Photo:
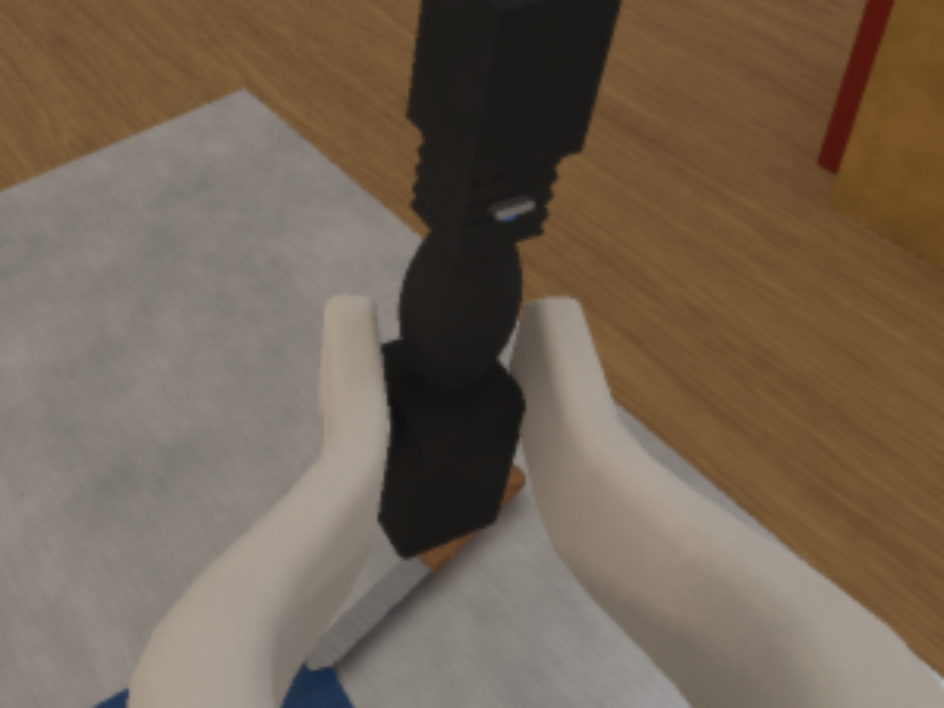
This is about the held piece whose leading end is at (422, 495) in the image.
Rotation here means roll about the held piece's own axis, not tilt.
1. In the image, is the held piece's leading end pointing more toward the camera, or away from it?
Away
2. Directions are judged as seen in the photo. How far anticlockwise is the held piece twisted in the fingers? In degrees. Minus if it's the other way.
+24
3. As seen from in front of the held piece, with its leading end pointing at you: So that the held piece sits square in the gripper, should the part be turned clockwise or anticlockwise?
Anticlockwise
